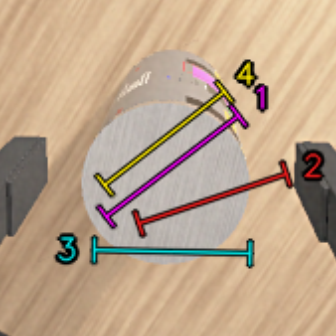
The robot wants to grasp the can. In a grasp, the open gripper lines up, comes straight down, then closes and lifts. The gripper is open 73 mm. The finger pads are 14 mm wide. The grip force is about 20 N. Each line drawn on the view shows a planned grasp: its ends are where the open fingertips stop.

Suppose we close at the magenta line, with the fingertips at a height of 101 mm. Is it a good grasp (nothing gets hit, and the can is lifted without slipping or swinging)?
Yes
